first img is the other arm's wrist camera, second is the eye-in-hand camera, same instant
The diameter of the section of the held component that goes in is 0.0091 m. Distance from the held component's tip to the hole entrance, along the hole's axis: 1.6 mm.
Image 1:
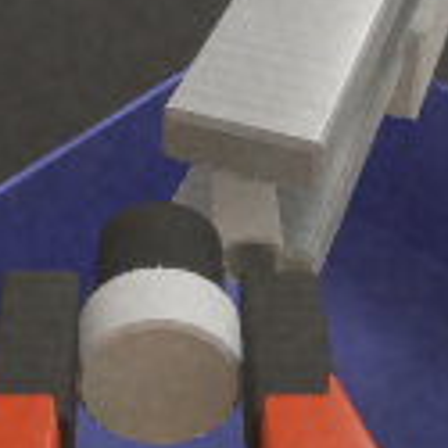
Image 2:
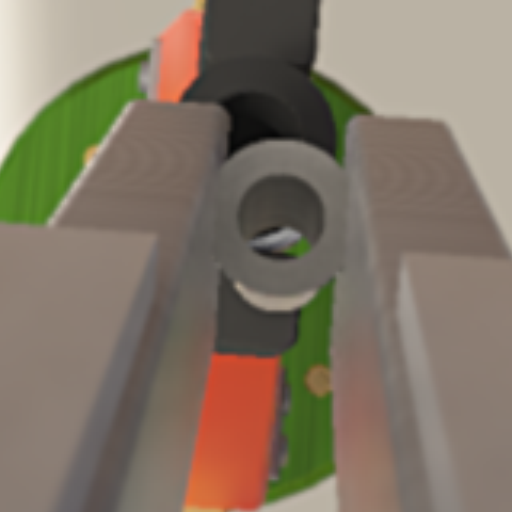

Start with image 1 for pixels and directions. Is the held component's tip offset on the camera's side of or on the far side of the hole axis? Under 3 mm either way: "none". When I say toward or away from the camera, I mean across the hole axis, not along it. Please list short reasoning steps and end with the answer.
Tip at x=250, y=262, hole at x=159, y=251
Gap along the axis ≈ 1.6 mm
Pushed straight in, it lands at x=251, y=270
Its miss has a component of 22.5 px away from the camera
Scale that way ≈ 6.01 px/mm
Offset = 22.5 / 6.01 = 3.7 mm
=> far side

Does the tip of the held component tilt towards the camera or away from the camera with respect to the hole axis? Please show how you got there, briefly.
Tip at x=250, y=262
10 mm back along its center line: x=245, y=210
If it were straight, that would be at x=246, y=215
The difference has a component of 4.4 px towards the camera
At about 5.79 px/mm, that's 4.4 / 5.79 = 0.8 mm
Its back end leans asin(0.8 / 10) = 5° that way, so its tip points away from the camera
=> away

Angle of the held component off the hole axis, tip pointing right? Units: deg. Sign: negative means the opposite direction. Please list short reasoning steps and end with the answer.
Tip at x=250, y=262
10 mm back along its center line: x=245, y=210
If it were straight, that would be at x=246, y=215
The difference has a component of 0.8 px left
At about 7.26 px/mm, that's 0.8 / 7.26 = 0.1 mm
Its back end leans asin(0.1 / 10) = 1° that way, so its tip points right
=> 1

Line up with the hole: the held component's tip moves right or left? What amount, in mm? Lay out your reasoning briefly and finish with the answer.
Tip at x=250, y=262, hole at x=159, y=251
Gap along the axis ≈ 1.6 mm
Pushed straight in, it lands at x=251, y=270
Its miss has a component of 91.3 px right
Scale that way ≈ 7.69 px/mm
Offset = 91.3 / 7.69 = 11.9 mm
=> 11.9 mm left
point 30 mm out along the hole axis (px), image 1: x=158, y=121
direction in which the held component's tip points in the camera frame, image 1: [0.00, 0.55, -0.84]
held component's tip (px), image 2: x=278, y=263
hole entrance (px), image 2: x=253, y=138
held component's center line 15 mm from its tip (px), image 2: x=279, y=240
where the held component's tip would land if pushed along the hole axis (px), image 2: x=276, y=264
